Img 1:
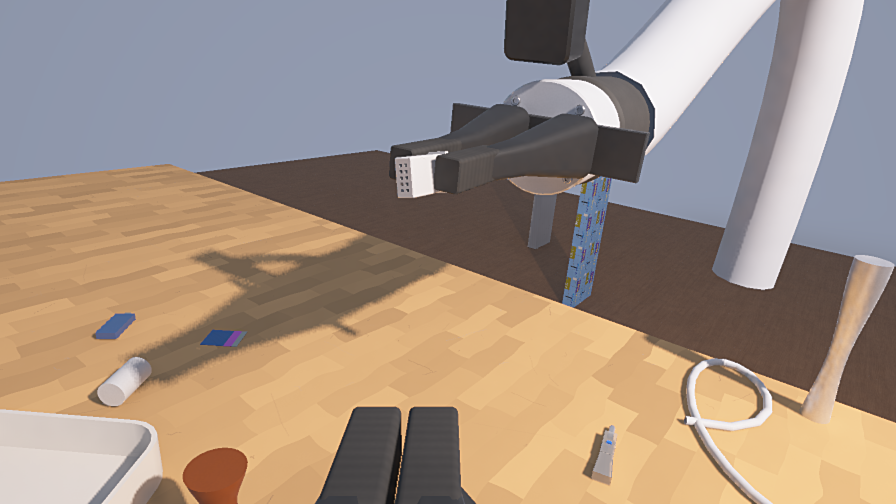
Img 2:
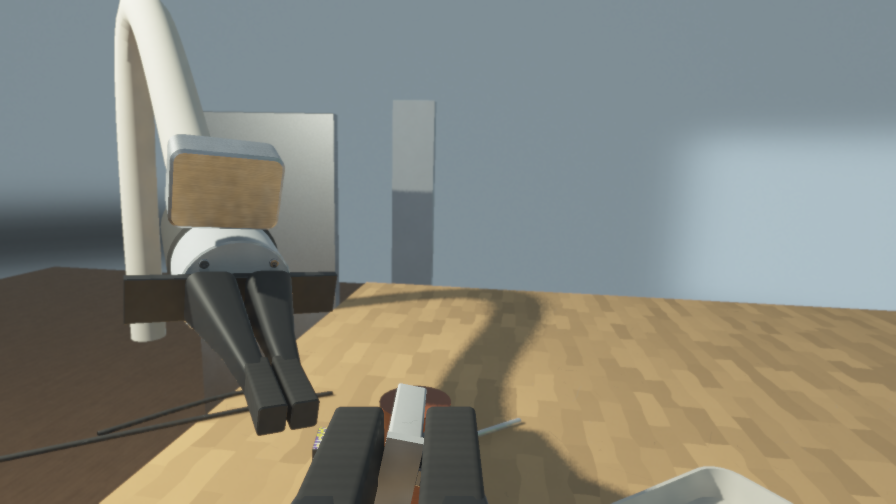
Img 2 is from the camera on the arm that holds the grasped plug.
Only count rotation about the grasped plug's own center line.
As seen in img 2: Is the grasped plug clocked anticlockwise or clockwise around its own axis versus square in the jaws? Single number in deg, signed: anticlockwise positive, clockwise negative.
-12
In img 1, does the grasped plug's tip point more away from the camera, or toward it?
Toward
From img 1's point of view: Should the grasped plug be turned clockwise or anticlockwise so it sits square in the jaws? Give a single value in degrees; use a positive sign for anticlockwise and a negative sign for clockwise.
-12
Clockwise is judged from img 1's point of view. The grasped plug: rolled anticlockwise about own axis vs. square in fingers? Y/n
Yes
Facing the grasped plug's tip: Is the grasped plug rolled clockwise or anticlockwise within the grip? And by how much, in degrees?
Anticlockwise, 12°
